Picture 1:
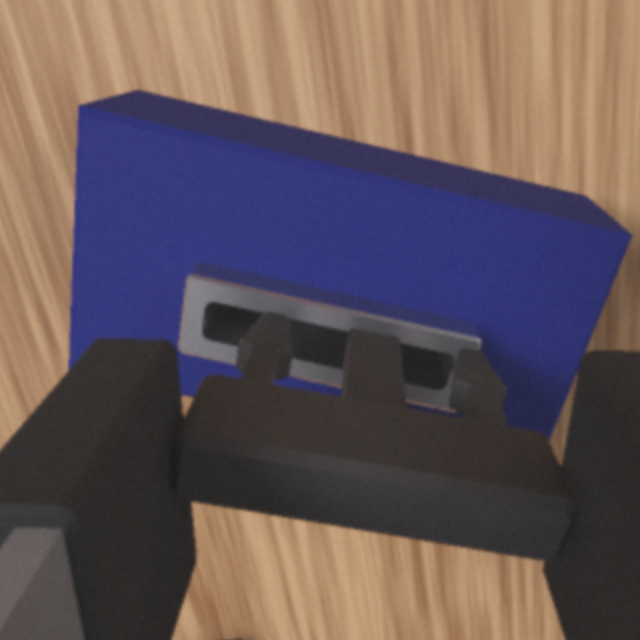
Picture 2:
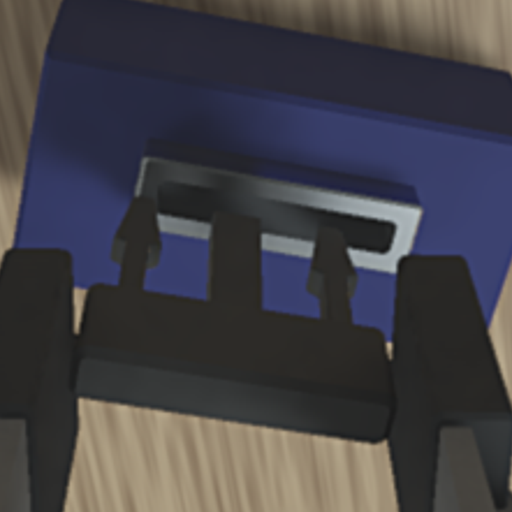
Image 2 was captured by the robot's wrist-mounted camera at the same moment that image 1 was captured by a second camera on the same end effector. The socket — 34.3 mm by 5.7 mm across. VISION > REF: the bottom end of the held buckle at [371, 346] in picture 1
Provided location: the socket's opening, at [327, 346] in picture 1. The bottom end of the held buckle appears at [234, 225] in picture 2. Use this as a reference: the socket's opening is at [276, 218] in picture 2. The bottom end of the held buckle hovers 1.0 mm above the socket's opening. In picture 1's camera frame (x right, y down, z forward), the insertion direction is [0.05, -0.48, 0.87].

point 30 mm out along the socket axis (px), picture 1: [308, 459]
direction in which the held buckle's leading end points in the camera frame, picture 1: [0.03, -0.48, 0.88]
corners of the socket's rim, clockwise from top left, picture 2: [160, 178], [399, 222], [389, 256], [153, 213]
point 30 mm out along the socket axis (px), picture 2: [288, 346]
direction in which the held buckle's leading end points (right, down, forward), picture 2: [0.02, -0.35, 0.94]
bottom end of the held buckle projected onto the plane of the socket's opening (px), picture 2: [234, 222]
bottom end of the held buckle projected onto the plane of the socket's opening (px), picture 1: [371, 343]
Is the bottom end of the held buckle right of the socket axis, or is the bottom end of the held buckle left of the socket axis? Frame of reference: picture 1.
right
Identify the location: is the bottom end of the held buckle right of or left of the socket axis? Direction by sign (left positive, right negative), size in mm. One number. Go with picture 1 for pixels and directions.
-5.8
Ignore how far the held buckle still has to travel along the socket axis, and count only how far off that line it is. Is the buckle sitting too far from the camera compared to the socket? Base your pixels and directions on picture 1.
No
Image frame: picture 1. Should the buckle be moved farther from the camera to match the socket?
Yes
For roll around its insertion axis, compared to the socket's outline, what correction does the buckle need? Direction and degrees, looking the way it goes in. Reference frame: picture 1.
Clockwise 1.6°
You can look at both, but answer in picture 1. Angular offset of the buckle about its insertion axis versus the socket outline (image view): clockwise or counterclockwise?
counterclockwise
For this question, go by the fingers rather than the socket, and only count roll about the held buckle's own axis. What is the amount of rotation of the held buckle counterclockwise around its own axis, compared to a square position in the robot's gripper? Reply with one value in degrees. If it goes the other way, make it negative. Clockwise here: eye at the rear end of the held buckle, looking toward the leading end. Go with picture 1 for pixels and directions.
-9.6
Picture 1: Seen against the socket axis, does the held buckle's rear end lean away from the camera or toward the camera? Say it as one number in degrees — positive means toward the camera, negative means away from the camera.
+0.2
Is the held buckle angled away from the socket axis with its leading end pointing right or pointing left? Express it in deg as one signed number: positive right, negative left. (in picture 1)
-1.2
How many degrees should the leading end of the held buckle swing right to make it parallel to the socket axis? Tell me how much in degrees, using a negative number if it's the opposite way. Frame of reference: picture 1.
+1.2
